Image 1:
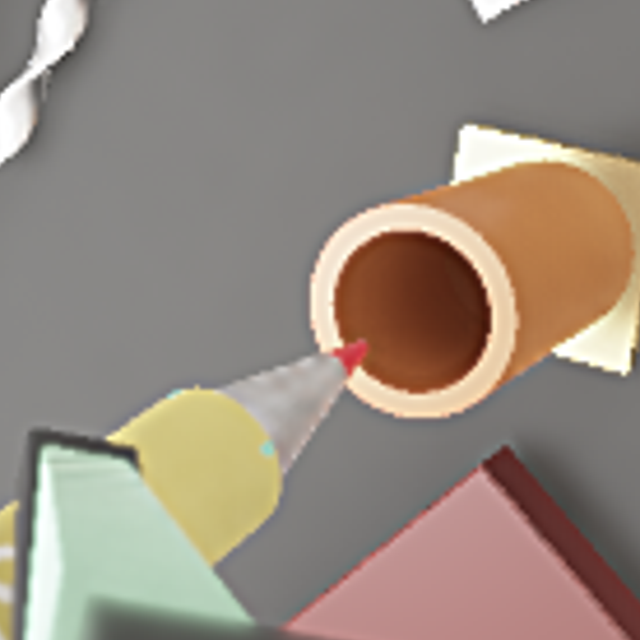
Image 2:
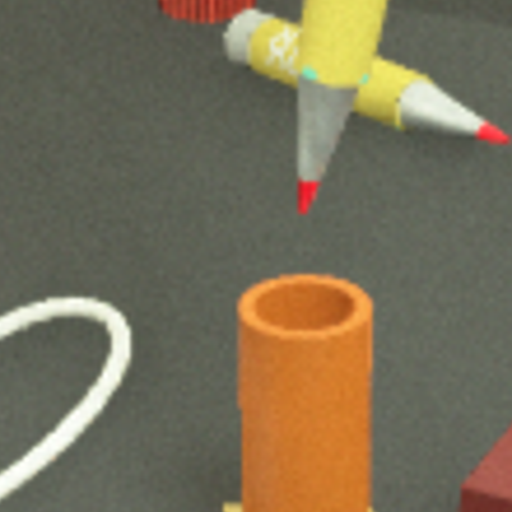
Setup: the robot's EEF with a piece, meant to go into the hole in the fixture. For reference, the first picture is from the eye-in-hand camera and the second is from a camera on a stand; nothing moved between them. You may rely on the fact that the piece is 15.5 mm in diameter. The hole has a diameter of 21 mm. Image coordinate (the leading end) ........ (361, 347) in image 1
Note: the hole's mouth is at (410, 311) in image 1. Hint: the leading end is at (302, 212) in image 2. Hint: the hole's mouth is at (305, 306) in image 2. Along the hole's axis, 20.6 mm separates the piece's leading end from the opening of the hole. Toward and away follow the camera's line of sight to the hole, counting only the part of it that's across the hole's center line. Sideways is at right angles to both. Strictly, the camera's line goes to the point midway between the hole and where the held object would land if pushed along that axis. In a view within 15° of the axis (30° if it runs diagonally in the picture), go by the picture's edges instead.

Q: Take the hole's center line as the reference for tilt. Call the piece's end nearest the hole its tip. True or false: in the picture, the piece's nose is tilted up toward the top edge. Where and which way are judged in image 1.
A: True
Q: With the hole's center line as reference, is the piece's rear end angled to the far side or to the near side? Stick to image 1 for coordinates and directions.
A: far side
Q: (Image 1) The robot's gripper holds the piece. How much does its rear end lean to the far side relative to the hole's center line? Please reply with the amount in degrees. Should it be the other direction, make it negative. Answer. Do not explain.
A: 9
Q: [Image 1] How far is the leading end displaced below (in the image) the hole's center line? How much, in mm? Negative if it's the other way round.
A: 1
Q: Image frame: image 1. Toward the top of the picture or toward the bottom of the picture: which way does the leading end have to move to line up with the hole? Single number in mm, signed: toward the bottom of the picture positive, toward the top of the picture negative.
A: -1
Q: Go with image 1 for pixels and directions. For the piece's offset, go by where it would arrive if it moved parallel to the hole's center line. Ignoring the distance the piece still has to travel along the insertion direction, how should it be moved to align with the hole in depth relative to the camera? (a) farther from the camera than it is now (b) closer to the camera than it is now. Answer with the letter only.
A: a
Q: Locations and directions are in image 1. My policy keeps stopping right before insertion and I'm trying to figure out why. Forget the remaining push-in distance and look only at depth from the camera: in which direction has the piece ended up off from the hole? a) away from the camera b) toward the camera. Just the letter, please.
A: b
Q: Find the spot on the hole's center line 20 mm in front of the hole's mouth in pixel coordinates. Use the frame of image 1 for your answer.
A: (347, 341)
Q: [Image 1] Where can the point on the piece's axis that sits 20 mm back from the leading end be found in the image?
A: (275, 413)
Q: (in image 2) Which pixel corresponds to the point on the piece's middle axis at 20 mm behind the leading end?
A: (320, 125)
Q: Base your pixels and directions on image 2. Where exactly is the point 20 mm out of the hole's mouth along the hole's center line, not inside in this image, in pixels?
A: (304, 219)
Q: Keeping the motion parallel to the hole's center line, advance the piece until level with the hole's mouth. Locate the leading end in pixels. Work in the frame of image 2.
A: (302, 301)
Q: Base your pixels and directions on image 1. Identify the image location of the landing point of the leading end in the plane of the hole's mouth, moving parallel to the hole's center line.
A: (425, 315)
